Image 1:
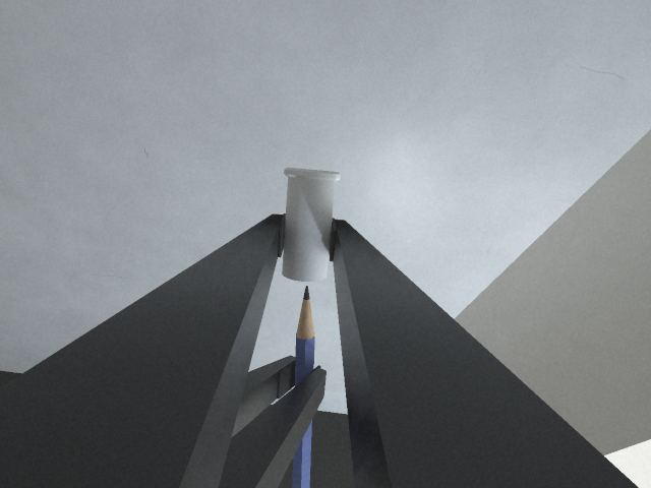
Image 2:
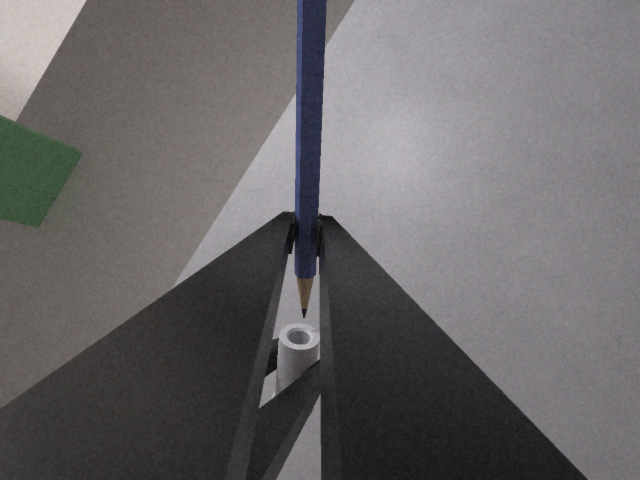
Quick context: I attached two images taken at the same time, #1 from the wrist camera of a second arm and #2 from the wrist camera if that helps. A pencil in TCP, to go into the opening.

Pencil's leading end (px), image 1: (306, 286)
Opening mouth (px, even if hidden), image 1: (304, 274)
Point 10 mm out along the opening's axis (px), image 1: (302, 298)
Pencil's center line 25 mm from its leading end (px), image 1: (305, 344)
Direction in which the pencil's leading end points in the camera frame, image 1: [0.04, -0.98, -0.17]
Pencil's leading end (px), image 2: (304, 317)
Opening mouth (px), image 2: (299, 335)
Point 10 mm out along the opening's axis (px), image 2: (301, 315)
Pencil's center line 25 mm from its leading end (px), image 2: (305, 264)
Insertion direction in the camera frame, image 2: [-0.11, 0.93, 0.36]
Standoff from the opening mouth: 6.2 mm
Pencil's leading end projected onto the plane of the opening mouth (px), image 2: (302, 329)
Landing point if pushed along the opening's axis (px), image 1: (308, 271)
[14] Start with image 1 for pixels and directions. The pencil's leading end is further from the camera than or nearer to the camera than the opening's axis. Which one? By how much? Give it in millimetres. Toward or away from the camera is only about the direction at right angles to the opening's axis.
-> 4.1 mm further
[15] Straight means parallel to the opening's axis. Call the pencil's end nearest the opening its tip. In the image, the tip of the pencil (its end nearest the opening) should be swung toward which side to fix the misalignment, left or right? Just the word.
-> right
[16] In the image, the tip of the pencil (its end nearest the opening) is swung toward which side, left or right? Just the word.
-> left
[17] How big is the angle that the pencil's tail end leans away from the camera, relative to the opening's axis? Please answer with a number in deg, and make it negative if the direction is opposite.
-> -3
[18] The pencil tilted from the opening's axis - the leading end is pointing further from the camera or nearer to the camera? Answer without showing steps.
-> Further
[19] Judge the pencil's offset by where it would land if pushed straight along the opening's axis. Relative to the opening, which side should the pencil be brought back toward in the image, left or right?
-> Left
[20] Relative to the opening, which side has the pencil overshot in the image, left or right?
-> Right
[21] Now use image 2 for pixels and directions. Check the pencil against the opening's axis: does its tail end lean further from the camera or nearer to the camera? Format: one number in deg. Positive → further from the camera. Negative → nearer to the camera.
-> -1
